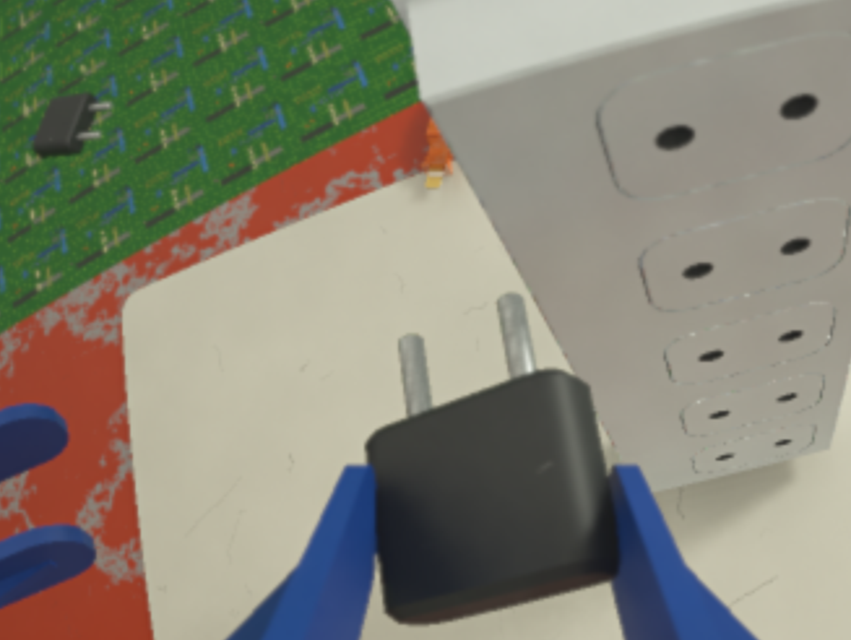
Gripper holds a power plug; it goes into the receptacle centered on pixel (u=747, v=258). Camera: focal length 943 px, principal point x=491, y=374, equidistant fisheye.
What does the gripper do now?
Twist the power plug 14.7° clockwise, as seen from its rear end. Move the power plug 50.8 mm right and 23.9 mm away from the camera. Then push it straight in.
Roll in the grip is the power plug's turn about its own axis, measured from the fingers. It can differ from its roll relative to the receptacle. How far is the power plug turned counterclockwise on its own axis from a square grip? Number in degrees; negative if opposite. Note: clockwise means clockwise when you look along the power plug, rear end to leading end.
30.4
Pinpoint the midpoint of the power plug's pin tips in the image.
x=458, y=318
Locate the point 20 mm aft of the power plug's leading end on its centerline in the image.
x=476, y=434
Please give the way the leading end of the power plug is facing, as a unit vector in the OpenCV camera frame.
[-0.15, -0.91, 0.39]
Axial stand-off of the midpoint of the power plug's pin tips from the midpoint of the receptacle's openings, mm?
10.6 mm
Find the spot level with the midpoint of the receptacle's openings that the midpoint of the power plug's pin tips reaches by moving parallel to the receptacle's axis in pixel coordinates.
x=449, y=262
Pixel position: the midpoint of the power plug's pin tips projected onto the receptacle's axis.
x=762, y=308
